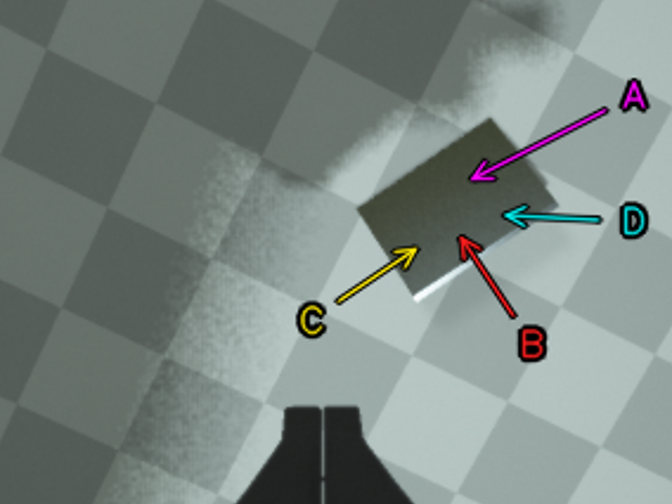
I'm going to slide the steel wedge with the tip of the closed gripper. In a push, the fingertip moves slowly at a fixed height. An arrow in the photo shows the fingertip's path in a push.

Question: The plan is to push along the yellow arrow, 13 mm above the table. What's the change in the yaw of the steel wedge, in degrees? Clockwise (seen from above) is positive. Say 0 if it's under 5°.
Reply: 0
